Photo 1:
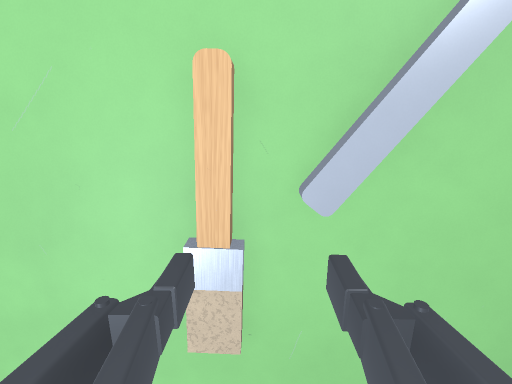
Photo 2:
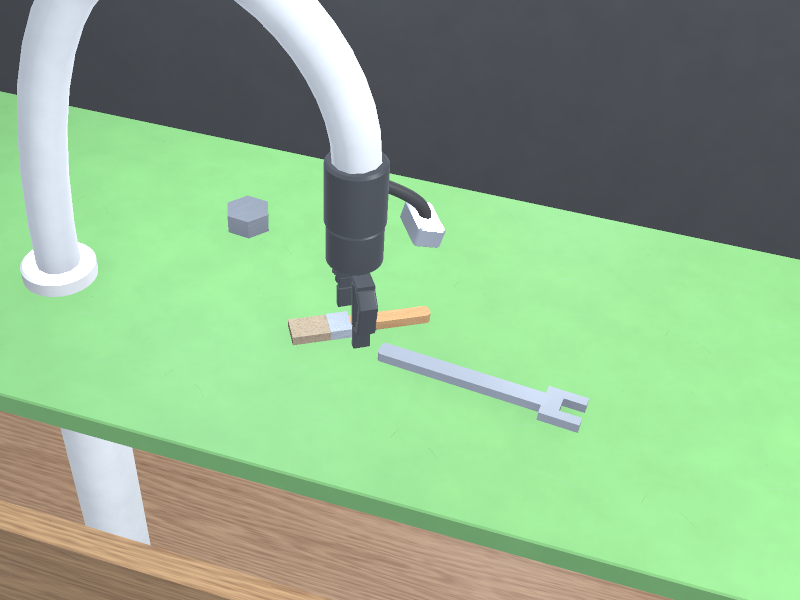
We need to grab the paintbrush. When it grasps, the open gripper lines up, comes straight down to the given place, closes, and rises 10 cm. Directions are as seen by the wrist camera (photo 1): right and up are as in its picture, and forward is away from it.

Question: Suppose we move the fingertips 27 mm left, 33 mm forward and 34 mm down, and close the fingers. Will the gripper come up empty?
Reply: No.
